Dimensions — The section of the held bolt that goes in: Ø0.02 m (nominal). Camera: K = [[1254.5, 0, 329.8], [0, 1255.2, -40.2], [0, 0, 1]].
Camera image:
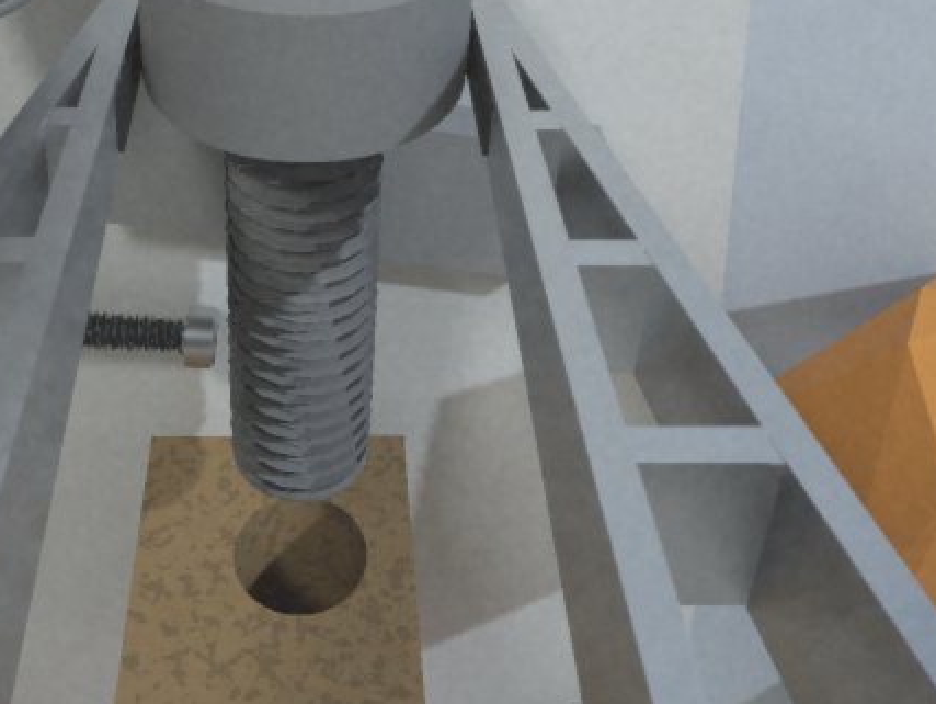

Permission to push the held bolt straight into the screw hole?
Yes. It's lined up and straight, so push it straight in.
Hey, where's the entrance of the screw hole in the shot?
[300, 553]
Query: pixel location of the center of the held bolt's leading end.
[300, 447]
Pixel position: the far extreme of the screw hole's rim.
[299, 496]
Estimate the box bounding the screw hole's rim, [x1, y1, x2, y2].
[233, 496, 366, 615]
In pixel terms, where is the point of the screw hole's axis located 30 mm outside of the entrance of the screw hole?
[299, 411]
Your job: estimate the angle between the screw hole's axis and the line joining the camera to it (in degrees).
37
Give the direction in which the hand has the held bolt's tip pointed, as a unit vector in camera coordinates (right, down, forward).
[-0.02, 0.88, 0.47]
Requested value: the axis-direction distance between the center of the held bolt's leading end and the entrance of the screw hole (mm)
22.7
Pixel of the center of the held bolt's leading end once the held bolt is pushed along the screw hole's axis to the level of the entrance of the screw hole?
[301, 553]
